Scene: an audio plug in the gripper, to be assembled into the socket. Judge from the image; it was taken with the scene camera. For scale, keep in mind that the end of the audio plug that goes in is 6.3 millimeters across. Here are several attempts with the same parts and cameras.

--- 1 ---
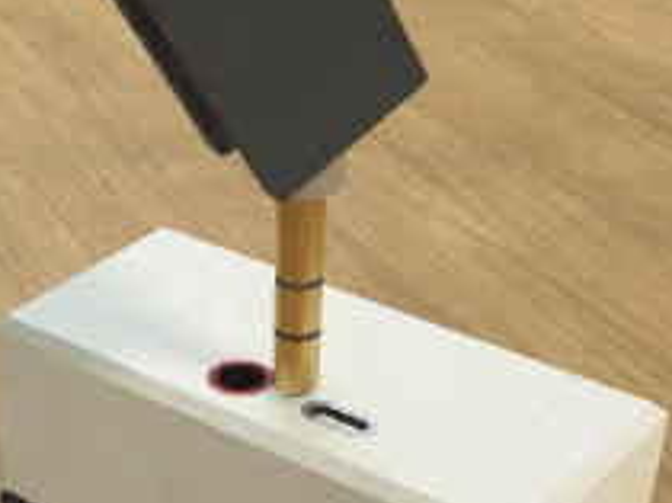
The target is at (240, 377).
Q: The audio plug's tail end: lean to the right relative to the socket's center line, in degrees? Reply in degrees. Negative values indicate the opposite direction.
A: -1
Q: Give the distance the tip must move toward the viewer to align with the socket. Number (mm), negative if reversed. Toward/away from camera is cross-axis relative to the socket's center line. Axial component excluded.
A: -3.3
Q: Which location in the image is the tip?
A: (295, 388)

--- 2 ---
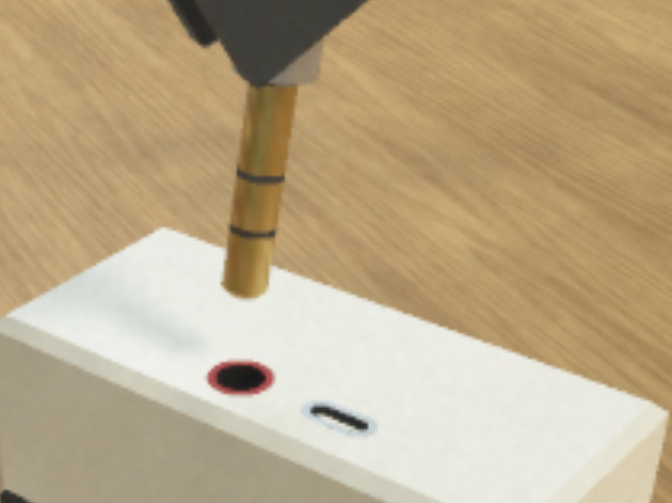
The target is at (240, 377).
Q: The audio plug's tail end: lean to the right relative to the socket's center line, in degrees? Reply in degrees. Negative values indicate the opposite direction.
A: 6
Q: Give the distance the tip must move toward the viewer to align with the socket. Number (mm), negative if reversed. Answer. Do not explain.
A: 3.0
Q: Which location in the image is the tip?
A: (243, 293)

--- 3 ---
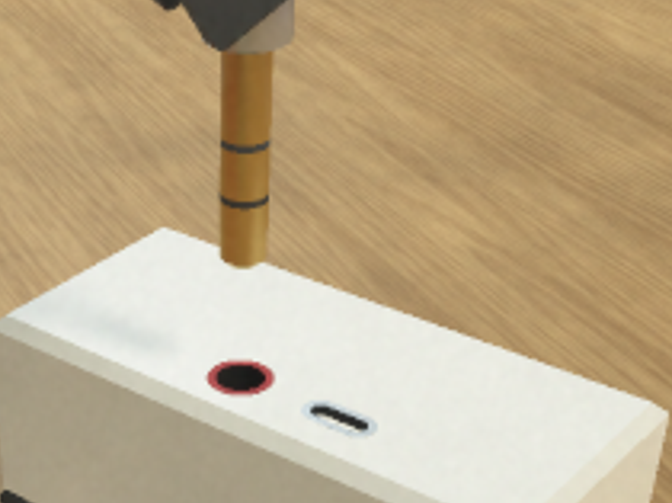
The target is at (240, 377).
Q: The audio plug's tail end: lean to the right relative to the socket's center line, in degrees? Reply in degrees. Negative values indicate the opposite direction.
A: 0
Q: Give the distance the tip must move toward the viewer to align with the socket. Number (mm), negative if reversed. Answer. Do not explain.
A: 0.0
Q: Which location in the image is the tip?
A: (242, 261)

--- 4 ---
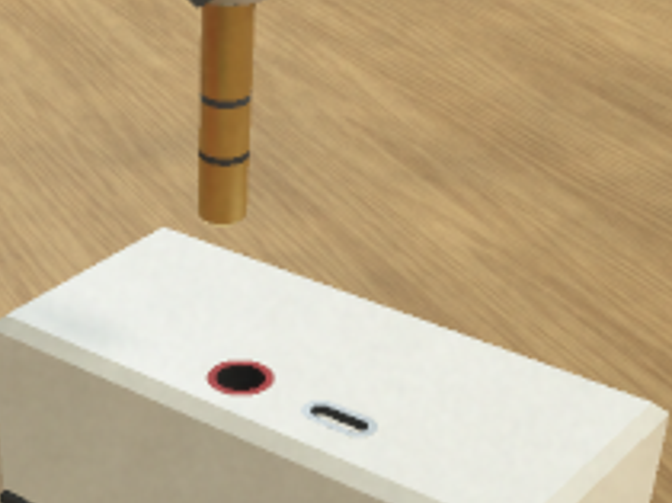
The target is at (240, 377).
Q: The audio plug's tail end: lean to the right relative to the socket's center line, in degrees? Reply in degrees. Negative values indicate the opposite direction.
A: 1
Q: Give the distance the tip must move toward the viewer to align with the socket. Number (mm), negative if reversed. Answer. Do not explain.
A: -1.2
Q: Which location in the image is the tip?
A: (222, 219)

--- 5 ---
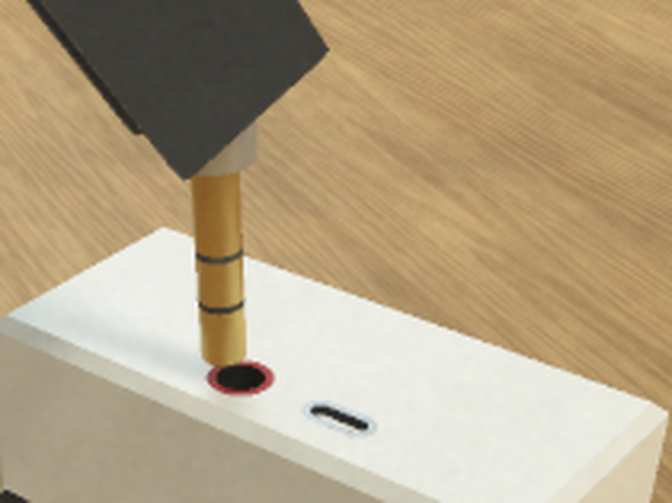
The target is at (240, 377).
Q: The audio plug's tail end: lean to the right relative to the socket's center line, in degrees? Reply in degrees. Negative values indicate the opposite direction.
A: -3
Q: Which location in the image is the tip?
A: (224, 359)

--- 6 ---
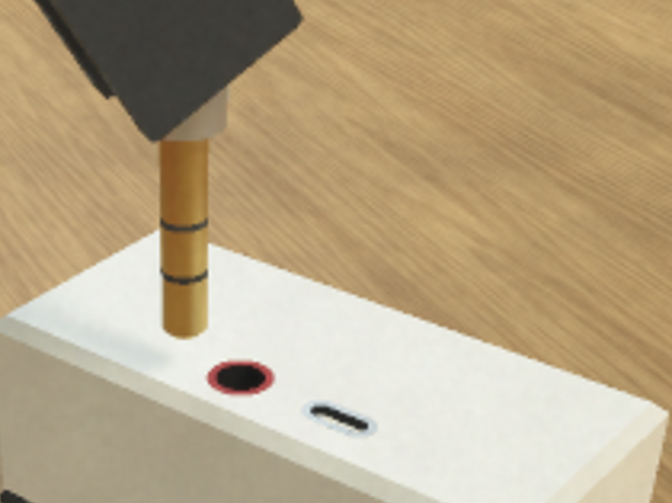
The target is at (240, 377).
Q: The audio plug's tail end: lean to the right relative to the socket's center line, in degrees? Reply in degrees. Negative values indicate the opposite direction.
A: 0
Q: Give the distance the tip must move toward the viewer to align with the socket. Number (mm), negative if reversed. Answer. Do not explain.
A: 1.1
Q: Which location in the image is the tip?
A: (184, 331)
